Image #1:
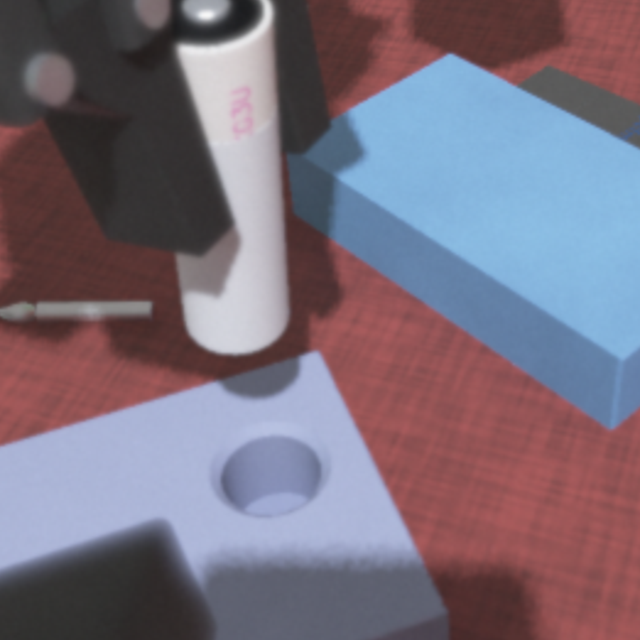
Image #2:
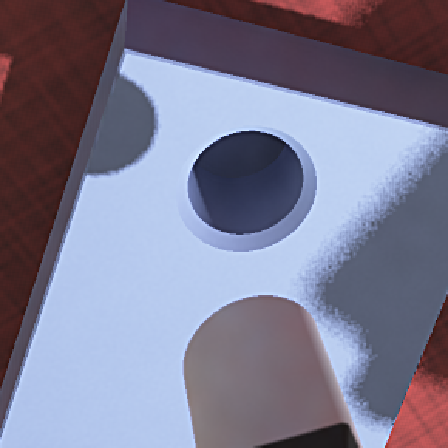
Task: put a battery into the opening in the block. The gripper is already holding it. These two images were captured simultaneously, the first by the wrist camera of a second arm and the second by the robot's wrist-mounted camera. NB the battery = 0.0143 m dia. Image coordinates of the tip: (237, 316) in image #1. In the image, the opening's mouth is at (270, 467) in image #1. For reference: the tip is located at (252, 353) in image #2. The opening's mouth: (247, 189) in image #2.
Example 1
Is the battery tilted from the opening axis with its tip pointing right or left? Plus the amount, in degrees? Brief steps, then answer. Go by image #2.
Tip at (252, 353)
10 mm back along its center line: (272, 427)
If it were straight, that would be at (262, 429)
The difference has a component of 10.1 px right
At about 10.92 px/mm, that's 10.1 / 10.92 = 0.9 mm
Its rear end leans asin(0.9 / 10) = 5° that way, so its tip points left
Answer: left, 5 deg
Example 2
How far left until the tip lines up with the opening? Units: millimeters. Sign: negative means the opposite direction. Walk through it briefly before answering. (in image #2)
Tip at (252, 353), opening at (247, 189)
Gap along the axis ≈ 30.5 mm
Pushed straight in, it lands at (230, 191)
Its miss has a component of 17.2 px left
Scale that way ≈ 7.61 px/mm
Offset = 17.2 / 7.61 = 2.3 mm
Answer: -2.3
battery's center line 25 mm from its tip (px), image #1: (223, 181)
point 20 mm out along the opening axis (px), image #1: (255, 377)
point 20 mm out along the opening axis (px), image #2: (263, 285)
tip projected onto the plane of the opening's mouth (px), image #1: (261, 458)
